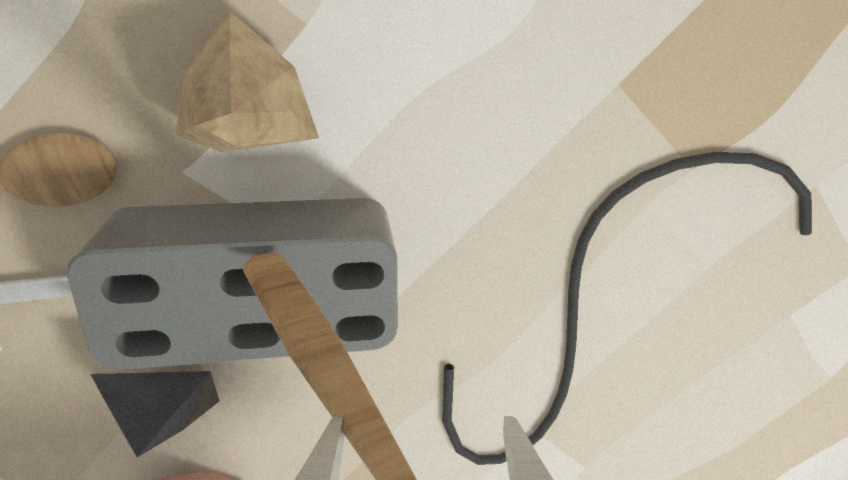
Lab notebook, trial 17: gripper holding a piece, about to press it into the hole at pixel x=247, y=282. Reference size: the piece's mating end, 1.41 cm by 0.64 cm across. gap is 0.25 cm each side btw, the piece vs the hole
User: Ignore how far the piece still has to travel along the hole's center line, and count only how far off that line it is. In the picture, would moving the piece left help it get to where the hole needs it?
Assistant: Yes
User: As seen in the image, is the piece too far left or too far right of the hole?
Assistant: Too far right
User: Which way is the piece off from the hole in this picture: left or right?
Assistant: right
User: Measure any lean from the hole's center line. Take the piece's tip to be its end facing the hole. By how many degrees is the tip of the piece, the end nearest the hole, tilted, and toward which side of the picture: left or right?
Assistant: 19.3° to the left
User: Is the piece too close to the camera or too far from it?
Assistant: Too close
